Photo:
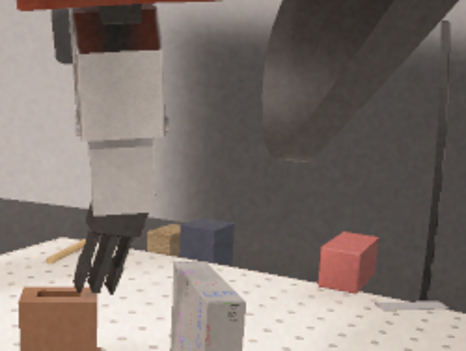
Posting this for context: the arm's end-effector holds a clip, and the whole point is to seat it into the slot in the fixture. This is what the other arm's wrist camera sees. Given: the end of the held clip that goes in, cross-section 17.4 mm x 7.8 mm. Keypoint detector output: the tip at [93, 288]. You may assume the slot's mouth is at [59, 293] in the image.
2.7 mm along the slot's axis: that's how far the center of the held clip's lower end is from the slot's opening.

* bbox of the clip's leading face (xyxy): [72, 281, 113, 295]
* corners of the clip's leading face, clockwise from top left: [72, 281], [107, 284], [113, 295], [77, 292]
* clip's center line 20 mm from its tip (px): [107, 246]
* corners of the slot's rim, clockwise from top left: [38, 290], [81, 290], [81, 297], [36, 297]
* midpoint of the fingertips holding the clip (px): [121, 198]
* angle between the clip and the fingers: 19°
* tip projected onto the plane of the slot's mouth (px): [93, 294]
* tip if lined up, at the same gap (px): [59, 287]
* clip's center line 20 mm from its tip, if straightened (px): [93, 239]
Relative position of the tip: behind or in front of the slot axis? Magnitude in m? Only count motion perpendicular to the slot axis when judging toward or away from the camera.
Unclear from this view: probably between 0.0050 m in front and 0.0060 m behind. I'd look again from closer, or from another side.
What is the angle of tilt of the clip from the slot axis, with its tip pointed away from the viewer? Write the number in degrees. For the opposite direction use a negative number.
16
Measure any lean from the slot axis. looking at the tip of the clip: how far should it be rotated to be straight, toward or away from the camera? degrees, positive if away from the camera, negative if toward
-16°
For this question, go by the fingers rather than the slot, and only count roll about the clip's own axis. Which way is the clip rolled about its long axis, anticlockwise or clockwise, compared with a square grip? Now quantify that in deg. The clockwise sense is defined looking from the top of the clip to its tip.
16° anticlockwise
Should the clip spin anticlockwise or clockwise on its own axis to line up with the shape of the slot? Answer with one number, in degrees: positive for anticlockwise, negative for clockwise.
-20
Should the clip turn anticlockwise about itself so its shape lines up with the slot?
no
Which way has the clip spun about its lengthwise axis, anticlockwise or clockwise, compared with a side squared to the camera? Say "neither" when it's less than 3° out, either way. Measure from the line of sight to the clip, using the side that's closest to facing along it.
anticlockwise
